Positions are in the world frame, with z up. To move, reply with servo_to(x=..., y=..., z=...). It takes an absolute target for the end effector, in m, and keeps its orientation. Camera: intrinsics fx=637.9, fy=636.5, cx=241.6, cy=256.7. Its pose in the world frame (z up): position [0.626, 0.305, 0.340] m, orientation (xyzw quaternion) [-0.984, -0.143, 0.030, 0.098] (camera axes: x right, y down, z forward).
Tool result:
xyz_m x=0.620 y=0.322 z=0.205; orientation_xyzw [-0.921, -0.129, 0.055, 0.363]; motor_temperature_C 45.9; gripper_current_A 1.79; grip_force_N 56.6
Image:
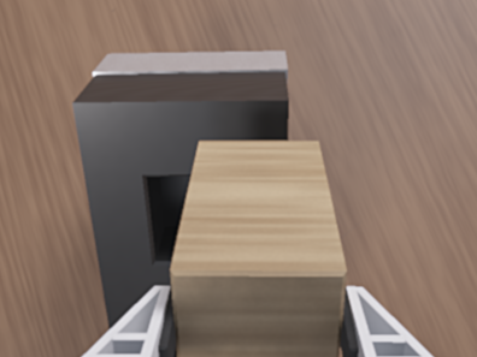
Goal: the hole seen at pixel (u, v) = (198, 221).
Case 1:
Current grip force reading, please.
56.6 N
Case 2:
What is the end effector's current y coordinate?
0.322 m
